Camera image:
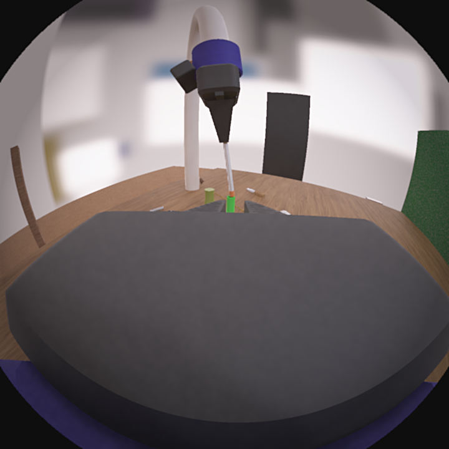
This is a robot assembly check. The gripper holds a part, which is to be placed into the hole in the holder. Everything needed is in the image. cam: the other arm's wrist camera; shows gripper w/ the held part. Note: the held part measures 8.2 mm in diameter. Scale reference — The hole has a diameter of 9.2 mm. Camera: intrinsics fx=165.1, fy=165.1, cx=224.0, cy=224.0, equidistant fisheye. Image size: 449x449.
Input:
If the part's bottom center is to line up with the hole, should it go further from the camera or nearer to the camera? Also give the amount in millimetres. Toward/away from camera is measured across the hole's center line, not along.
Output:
Hard to tell from this view: somewhere between 12.0 mm nearer and 9.0 mm further. A closer look or another angle would help.

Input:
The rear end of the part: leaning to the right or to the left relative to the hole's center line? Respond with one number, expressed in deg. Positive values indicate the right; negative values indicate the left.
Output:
-9

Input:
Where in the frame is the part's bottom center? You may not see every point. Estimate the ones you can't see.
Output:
(232, 196)

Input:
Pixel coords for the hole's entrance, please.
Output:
(231, 196)

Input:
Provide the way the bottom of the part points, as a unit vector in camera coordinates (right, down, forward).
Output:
[0.13, 0.84, 0.53]

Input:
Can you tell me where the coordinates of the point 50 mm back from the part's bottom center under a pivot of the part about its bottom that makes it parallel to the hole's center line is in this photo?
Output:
(233, 166)

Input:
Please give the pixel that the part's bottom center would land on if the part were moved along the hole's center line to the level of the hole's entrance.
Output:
(232, 196)
